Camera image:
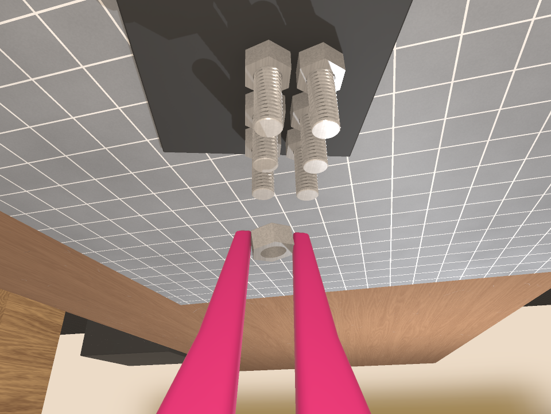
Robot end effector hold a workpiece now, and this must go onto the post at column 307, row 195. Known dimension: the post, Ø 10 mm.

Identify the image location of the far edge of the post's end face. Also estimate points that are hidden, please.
(307,200)

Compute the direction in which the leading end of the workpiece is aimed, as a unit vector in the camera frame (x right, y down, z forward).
[-0.16, -0.84, 0.52]

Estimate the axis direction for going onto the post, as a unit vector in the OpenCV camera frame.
[-0.02, -0.88, 0.47]

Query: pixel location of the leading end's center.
(270,233)

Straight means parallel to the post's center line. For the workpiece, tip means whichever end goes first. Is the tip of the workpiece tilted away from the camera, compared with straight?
Yes

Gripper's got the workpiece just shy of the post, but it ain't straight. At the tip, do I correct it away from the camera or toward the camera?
Toward

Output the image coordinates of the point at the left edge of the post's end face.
(296,196)

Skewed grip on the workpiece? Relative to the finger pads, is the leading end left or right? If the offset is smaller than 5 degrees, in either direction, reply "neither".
Left

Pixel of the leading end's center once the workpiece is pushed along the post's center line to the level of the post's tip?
(269,196)

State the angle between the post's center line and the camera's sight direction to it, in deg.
60 degrees

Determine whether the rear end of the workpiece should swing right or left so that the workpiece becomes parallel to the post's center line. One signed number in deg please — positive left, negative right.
8

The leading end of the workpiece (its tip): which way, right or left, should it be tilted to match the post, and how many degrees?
Right, 8°

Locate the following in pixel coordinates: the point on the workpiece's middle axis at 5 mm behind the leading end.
(272,244)

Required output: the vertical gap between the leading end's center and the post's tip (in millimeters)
17.2 mm
